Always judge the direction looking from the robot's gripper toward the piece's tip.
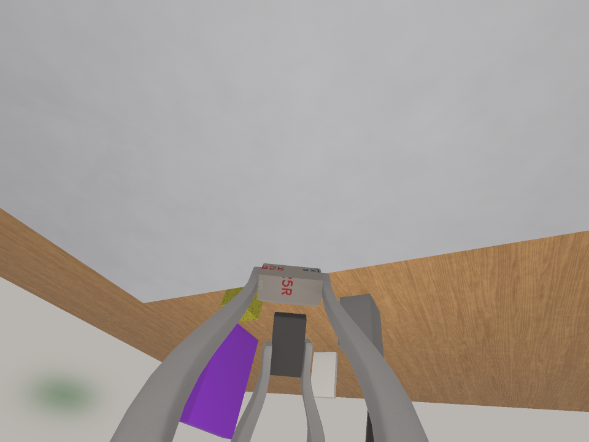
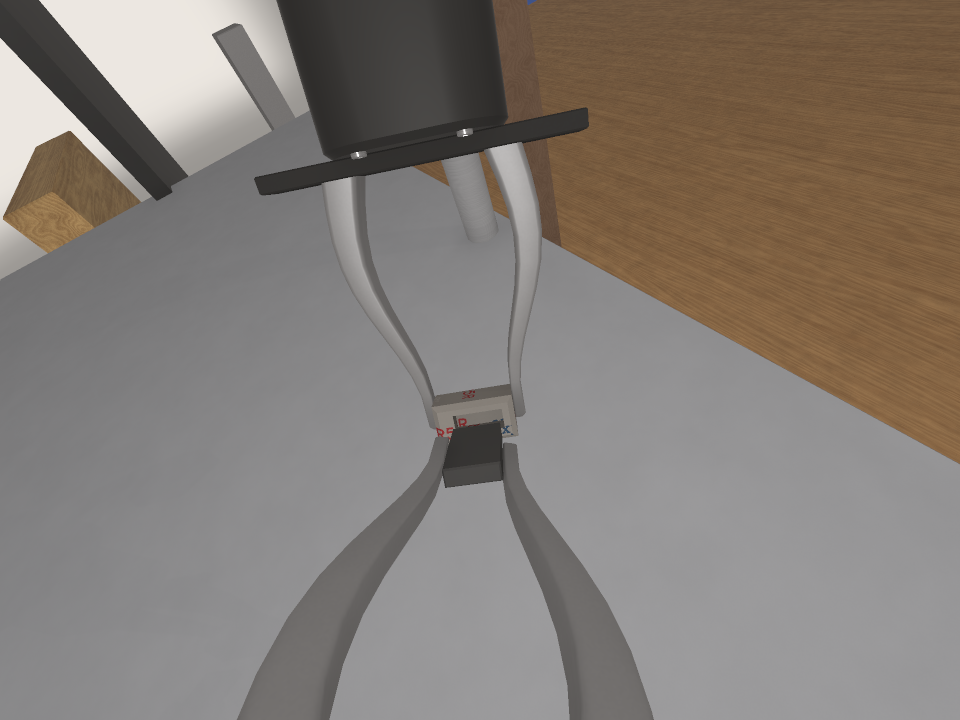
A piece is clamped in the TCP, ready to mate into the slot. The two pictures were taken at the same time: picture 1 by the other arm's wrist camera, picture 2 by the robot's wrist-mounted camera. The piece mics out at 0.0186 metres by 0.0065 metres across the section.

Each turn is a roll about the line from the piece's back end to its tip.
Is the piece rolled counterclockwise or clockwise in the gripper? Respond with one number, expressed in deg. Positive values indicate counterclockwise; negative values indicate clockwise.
14
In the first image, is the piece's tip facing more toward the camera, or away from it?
Toward
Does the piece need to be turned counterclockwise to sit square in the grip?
No
